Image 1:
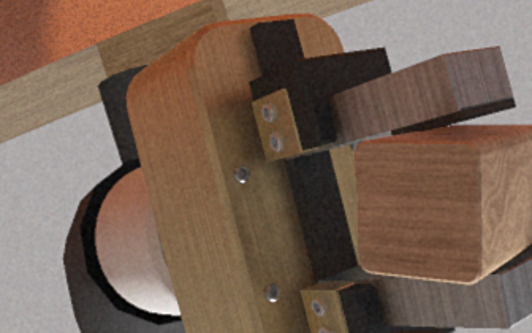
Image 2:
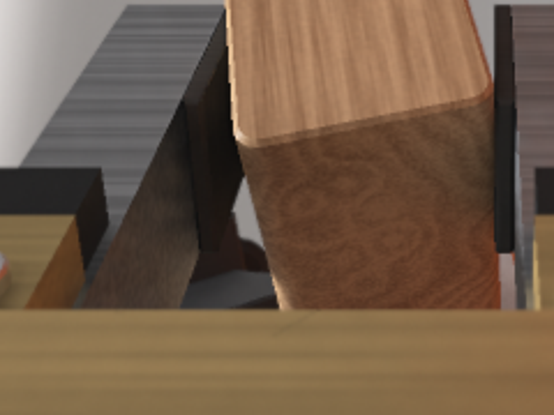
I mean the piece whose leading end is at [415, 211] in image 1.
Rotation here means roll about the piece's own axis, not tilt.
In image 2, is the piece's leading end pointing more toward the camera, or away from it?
away

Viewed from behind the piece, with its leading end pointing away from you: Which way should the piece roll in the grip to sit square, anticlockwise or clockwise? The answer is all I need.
clockwise

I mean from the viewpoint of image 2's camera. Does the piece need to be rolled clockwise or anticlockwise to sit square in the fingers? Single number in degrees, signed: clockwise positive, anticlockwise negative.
12.9

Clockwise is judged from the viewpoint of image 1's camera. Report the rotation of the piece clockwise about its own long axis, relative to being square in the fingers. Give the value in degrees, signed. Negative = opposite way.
12.9

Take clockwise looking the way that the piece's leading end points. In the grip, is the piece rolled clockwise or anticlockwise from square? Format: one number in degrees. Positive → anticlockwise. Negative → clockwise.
12.9
